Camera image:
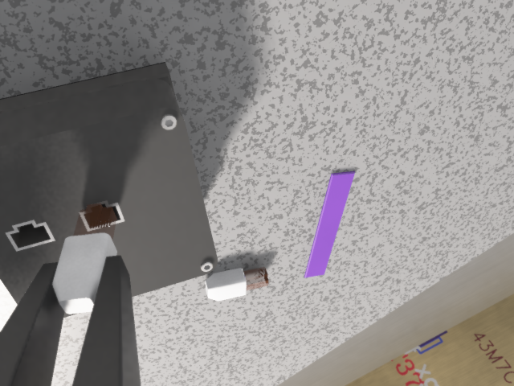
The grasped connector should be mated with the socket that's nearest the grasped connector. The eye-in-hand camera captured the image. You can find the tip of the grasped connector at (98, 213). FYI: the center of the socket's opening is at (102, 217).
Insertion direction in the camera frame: [-0.28, -0.54, 0.80]
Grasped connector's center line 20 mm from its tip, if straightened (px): (99, 248)
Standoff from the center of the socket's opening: 1.7 mm
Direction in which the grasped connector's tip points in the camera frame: [-0.08, -0.68, 0.73]
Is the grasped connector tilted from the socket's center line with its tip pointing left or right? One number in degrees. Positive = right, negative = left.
+10
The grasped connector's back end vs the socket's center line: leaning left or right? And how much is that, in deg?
10° left
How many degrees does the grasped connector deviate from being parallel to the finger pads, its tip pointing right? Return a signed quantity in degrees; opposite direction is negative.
0
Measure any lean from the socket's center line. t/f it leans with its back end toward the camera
false
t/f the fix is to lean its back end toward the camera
true
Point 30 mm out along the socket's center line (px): (103, 271)
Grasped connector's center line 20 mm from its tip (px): (89, 256)
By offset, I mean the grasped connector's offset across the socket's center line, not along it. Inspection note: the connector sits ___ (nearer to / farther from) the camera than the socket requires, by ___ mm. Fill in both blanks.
Nearer to, 2.9 mm
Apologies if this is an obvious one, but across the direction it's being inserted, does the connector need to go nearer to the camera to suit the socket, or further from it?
further
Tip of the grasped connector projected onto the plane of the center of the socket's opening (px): (98, 211)
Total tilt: 15°
